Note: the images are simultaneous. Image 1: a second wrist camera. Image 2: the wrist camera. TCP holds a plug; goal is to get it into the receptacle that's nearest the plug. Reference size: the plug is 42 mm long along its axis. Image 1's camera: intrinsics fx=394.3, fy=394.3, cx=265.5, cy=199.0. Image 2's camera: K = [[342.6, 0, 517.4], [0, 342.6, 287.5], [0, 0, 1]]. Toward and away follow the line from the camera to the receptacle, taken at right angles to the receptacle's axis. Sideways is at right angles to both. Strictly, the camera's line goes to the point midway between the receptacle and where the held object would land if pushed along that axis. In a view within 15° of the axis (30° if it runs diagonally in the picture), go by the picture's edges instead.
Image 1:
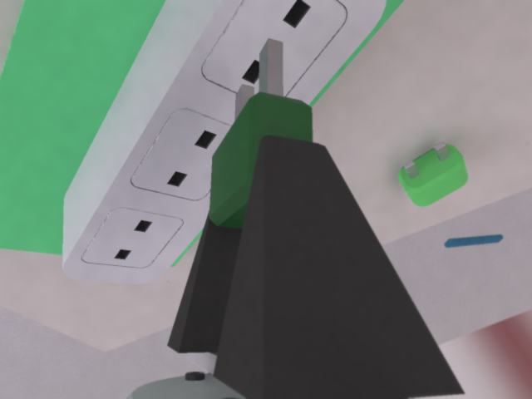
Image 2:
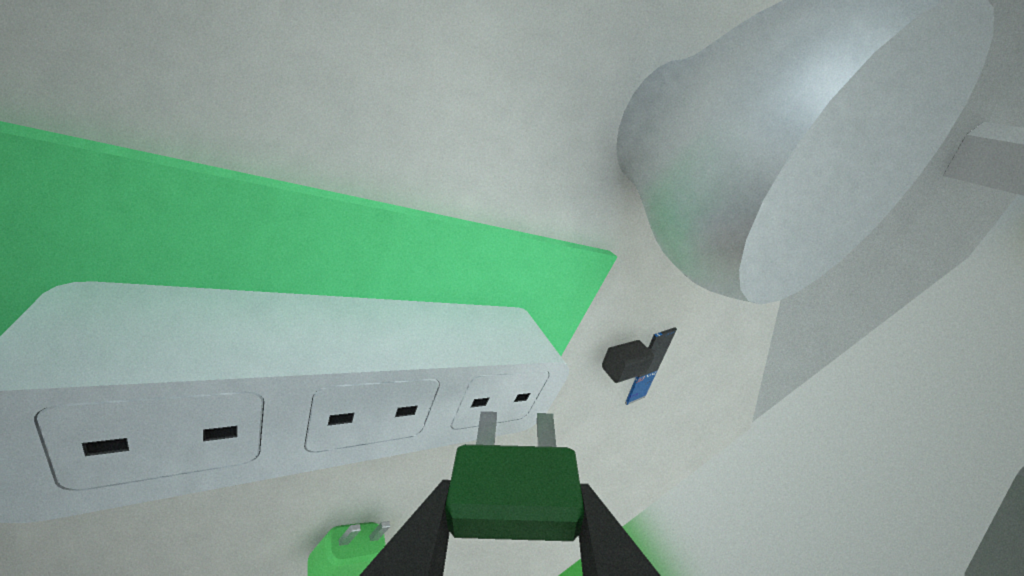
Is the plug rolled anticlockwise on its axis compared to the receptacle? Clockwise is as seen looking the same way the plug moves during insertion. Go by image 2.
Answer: Yes
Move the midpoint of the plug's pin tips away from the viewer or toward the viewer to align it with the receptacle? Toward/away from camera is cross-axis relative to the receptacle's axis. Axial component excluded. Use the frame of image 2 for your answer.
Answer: Away
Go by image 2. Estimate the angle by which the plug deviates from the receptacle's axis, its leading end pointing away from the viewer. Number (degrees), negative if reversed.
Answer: 18
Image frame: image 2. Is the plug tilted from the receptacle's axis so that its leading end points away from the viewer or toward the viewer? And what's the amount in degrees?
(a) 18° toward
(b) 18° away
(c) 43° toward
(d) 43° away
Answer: b
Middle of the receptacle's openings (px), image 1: (274, 44)
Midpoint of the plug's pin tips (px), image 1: (256, 70)
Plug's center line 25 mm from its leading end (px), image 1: (255, 153)
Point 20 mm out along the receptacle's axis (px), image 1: (296, 80)
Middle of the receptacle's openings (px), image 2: (502, 399)
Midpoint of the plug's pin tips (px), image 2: (516, 415)
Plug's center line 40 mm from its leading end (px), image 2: (514, 524)
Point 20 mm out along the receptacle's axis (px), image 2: (521, 439)
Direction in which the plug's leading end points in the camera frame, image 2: [0.02, -0.46, 0.89]
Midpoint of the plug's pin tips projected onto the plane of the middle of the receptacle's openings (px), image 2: (501, 385)
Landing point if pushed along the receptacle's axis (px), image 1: (242, 41)
